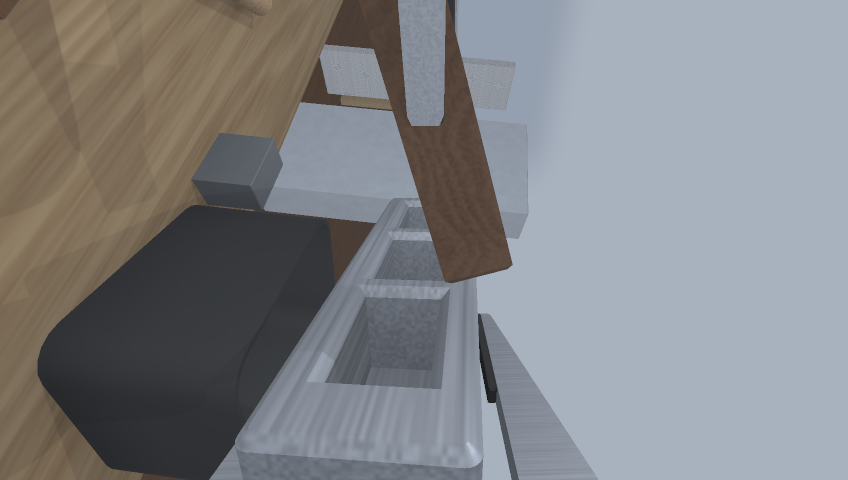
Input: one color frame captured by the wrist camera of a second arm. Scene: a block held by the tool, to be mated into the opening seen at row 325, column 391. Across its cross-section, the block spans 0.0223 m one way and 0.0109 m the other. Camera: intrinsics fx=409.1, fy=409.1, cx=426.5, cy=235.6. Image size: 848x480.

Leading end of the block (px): (474, 253)
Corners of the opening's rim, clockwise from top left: (365, 288), (440, 291), (429, 379), (323, 373)
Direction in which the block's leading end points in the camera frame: [0.28, 0.91, 0.30]
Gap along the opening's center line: 13 mm
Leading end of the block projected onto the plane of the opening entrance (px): (472, 315)
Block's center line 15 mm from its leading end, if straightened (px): (476, 172)

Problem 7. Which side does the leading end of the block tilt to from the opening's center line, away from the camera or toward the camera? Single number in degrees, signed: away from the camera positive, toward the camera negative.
-3

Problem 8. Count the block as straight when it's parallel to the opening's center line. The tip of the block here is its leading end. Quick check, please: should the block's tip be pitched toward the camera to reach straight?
No

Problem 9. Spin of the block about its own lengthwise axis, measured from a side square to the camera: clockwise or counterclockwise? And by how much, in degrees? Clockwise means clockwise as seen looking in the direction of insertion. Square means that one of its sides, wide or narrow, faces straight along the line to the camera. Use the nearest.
1 degree clockwise

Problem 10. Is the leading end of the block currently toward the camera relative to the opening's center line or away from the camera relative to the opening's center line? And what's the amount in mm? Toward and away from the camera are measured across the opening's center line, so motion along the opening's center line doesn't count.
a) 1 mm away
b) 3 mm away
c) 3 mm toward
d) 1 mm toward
b

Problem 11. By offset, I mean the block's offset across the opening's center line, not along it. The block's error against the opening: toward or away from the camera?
Away

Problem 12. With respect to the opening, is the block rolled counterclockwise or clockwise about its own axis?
Counterclockwise

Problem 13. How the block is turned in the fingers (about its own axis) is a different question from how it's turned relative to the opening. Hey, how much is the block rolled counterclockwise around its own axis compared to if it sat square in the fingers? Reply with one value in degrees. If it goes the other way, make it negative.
5
